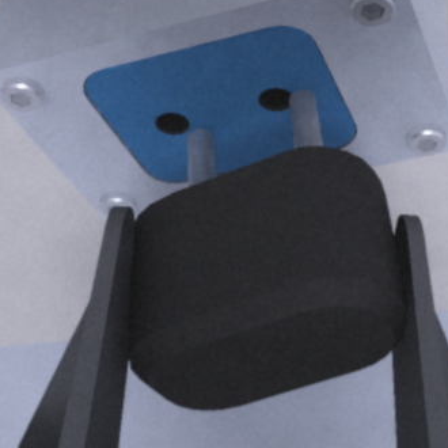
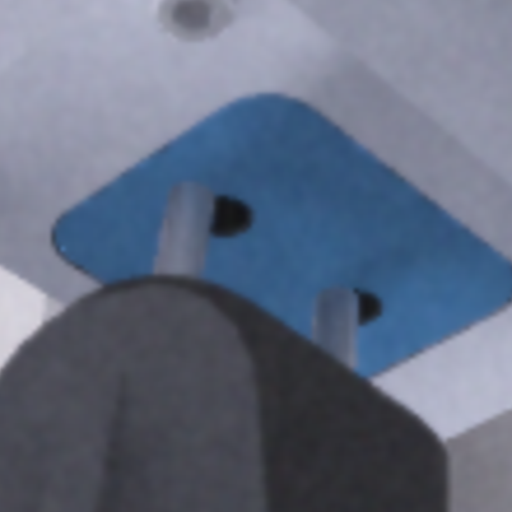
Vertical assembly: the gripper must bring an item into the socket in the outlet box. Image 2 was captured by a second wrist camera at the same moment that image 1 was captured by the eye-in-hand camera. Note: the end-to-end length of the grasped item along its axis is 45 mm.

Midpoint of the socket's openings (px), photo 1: (223, 112)
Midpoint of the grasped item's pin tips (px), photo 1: (250, 116)
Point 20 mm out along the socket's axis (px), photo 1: (216, 209)
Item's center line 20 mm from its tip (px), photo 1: (258, 211)
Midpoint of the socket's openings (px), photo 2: (290, 263)
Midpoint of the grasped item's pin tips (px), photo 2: (266, 248)
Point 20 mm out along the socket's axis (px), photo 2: (290, 433)
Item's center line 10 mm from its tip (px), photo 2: (256, 325)
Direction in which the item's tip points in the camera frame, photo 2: [0.08, -0.70, 0.71]
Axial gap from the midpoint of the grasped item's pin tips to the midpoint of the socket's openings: 1.4 mm
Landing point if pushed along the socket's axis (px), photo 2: (266, 237)
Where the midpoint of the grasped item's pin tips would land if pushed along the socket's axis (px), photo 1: (250, 110)
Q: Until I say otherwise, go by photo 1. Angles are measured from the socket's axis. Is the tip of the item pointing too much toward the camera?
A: No
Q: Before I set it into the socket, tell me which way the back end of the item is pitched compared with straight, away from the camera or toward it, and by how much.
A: Toward the camera by 3°
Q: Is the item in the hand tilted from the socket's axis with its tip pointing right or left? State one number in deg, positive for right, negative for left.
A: -6
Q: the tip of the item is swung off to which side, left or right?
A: left
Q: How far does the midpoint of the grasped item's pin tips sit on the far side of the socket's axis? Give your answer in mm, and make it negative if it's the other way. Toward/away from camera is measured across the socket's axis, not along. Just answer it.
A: -1.0
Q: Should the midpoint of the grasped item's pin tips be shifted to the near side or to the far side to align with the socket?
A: Far side
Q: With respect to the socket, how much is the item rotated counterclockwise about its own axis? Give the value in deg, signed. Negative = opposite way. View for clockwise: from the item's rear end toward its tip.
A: 4
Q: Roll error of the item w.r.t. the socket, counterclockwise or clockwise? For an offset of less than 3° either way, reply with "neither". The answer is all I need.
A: Counterclockwise
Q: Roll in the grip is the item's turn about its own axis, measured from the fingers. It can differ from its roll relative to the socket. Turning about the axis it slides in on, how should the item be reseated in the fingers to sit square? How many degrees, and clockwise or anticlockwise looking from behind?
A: 27 degrees clockwise
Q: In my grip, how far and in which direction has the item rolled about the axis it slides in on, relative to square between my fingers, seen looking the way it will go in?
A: 27° counterclockwise
